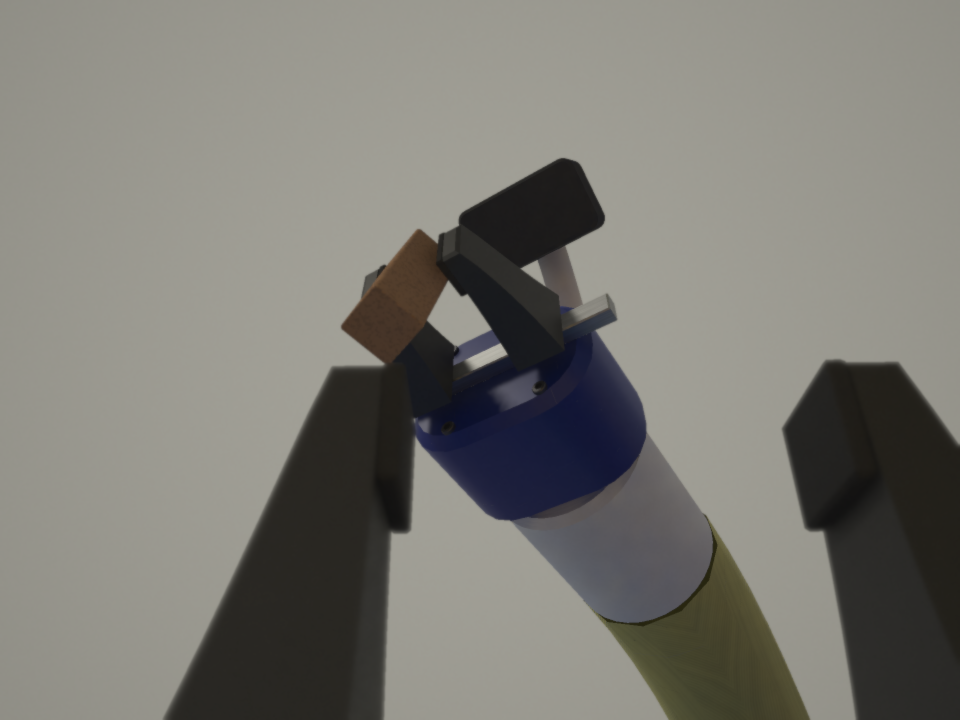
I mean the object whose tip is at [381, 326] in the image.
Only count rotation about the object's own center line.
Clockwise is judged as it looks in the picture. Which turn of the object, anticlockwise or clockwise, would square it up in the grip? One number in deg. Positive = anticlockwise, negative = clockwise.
-20
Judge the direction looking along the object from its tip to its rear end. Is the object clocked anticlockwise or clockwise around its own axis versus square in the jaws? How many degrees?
Anticlockwise, 20°
